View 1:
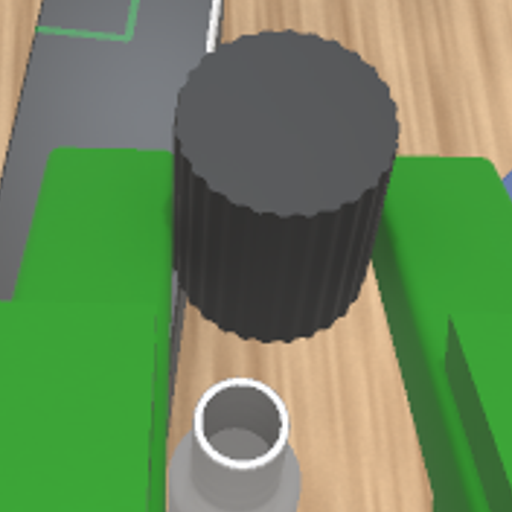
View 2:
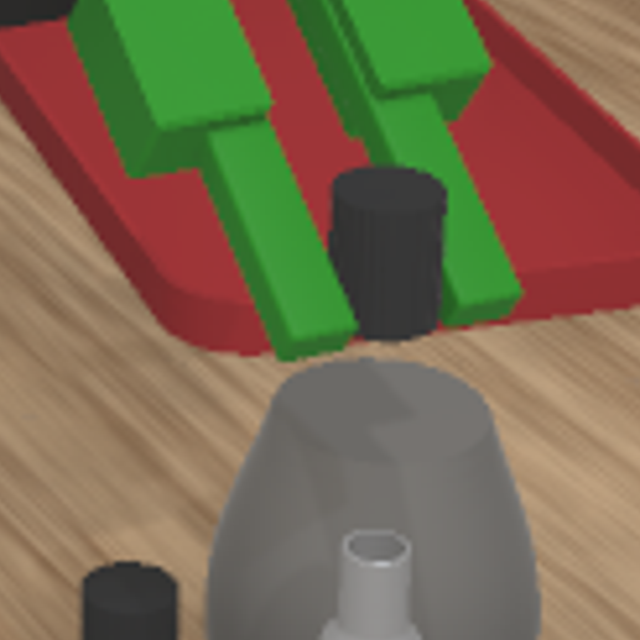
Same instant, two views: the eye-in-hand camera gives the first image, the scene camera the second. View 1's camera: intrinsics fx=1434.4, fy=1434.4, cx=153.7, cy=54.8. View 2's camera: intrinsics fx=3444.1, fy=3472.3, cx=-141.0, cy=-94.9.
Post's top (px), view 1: (241, 422)
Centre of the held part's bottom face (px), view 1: (269, 253)
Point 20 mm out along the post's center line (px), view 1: (249, 356)
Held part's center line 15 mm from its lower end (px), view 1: (279, 177)
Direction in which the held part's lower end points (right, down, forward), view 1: [0.00, 0.59, 0.80]
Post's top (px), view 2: (376, 546)
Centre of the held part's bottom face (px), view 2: (382, 316)
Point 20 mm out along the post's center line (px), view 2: (381, 449)
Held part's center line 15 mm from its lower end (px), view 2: (386, 240)
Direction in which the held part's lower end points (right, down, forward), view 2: [0.01, 0.94, 0.35]
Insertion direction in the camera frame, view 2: [0.01, 0.94, 0.35]
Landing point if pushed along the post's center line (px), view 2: (371, 545)
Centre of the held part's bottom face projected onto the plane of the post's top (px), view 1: (247, 427)
